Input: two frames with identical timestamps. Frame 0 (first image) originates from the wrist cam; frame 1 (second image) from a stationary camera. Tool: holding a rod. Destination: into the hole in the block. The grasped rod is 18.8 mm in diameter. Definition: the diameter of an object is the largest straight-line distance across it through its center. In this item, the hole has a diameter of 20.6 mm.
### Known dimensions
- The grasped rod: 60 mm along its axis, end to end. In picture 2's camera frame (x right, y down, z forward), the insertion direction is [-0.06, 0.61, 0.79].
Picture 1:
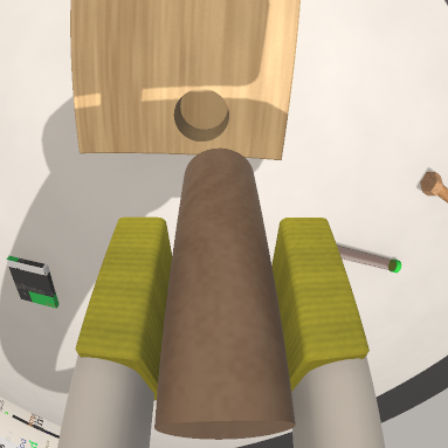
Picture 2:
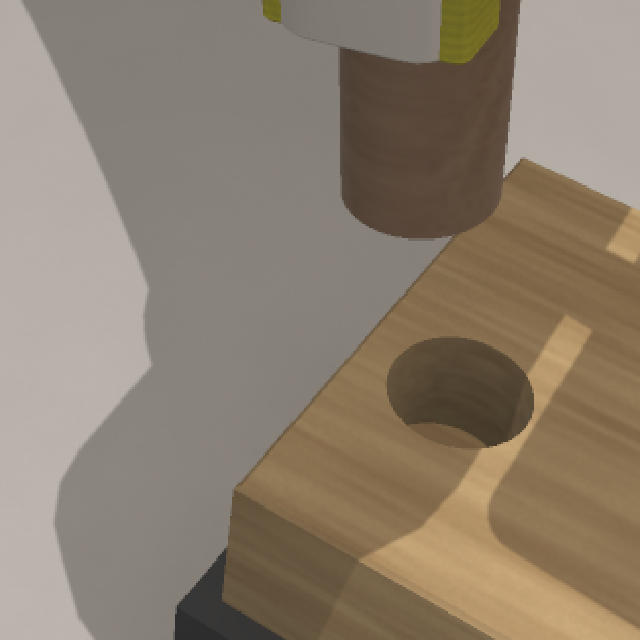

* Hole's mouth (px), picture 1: (201, 115)
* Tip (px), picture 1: (219, 179)
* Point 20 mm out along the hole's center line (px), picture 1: (197, 129)
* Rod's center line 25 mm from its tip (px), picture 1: (220, 246)
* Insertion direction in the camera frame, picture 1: [0.00, -0.54, 0.84]
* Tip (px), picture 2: (421, 187)
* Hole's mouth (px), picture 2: (460, 391)
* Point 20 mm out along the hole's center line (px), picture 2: (490, 287)
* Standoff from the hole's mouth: 36.4 mm
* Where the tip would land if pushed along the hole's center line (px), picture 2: (376, 392)
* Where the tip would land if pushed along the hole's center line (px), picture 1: (219, 140)
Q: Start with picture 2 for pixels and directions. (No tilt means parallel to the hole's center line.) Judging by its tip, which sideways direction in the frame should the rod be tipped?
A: Left
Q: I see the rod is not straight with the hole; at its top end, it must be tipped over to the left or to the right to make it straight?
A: It must be tipped to the right.
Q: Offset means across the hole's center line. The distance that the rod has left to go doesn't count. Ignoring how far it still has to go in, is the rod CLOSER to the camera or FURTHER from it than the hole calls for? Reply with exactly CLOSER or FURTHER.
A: CLOSER
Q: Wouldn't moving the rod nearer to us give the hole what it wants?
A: No
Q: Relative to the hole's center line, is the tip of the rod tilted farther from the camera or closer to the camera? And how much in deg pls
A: 1 deg closer
